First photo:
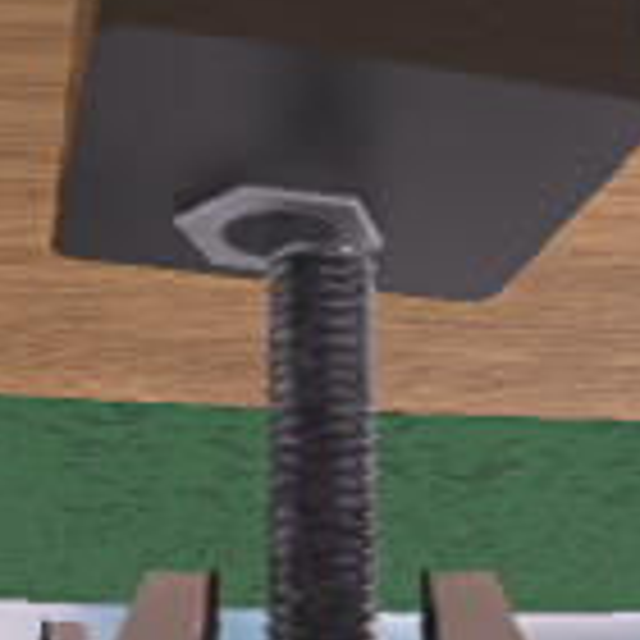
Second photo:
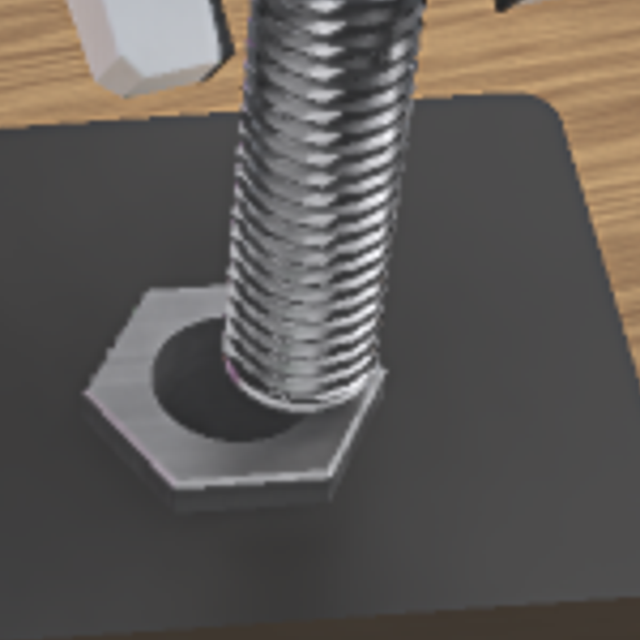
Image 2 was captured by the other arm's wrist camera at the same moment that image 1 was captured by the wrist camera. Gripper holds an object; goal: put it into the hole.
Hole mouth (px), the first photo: [279, 235]
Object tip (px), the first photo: [320, 260]
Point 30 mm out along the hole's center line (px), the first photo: [271, 504]
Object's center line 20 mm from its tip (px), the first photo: [320, 435]
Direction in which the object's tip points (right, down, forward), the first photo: [0.00, -0.92, 0.40]
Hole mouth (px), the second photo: [235, 378]
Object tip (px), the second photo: [298, 359]
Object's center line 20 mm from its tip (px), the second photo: [319, 165]
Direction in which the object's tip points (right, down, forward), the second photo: [0.03, 0.66, 0.75]
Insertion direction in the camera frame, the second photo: [0.04, 0.65, 0.76]
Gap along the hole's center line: 2.2 mm
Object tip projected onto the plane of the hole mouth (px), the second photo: [296, 378]
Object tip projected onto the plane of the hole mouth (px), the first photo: [320, 242]
